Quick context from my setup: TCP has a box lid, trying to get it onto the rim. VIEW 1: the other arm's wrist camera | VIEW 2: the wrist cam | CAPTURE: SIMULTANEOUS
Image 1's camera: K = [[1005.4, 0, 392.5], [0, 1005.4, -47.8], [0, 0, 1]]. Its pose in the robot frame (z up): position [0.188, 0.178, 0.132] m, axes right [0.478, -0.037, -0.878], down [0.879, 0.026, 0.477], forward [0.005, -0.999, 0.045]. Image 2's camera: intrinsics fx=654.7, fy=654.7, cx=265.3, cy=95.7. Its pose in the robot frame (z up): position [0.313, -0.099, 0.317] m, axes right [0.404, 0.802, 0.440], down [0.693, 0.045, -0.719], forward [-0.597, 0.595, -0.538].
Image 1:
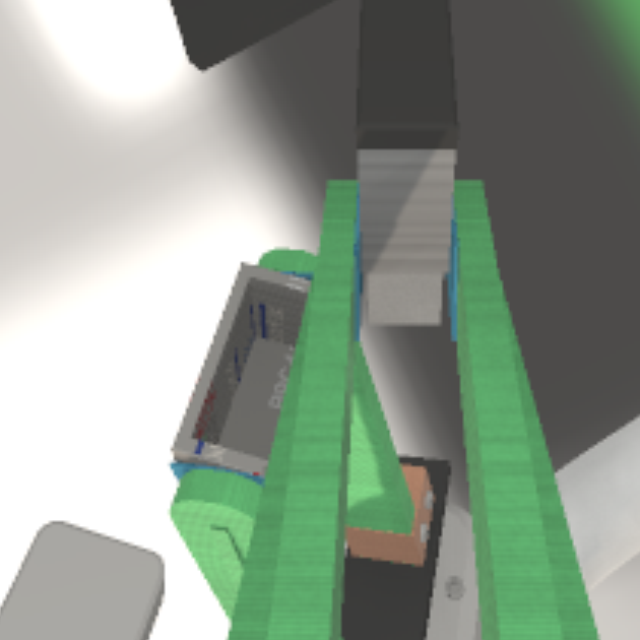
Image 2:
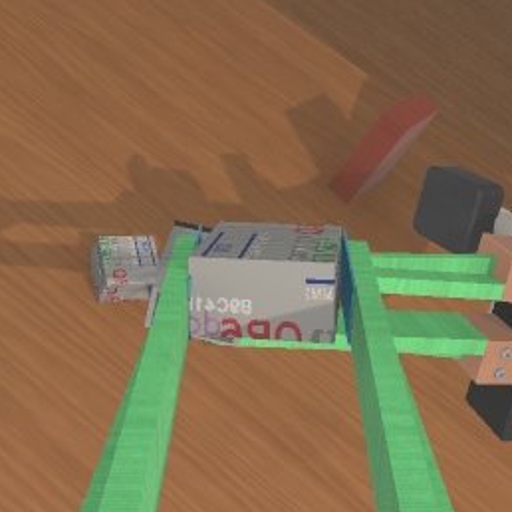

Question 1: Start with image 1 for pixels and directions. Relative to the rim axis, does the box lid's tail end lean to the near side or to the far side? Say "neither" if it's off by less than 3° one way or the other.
Far side
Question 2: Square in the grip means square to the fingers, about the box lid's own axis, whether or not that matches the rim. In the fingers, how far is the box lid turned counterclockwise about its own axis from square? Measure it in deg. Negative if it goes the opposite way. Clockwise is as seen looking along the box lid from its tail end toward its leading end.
+2
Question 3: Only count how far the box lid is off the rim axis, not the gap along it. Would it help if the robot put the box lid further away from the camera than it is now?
Yes
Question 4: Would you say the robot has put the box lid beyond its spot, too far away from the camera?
No
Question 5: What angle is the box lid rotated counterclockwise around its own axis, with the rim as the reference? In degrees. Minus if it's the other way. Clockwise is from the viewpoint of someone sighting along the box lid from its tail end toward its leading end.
+14
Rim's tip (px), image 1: [403, 256]
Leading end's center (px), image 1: [259, 363]
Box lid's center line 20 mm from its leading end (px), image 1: [263, 404]
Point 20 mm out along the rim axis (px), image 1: [403, 320]
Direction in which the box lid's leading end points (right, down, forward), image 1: [0.06, -0.68, -0.73]
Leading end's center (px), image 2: [279, 256]
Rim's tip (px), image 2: [195, 317]
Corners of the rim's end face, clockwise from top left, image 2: [152, 287], [247, 307], [237, 347], [144, 327]
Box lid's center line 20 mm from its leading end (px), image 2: [268, 282]
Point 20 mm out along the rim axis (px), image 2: [186, 357]
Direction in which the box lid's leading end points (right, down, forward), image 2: [0.16, -0.07, 0.99]
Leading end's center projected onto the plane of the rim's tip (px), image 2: [279, 251]
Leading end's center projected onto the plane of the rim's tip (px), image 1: [257, 351]
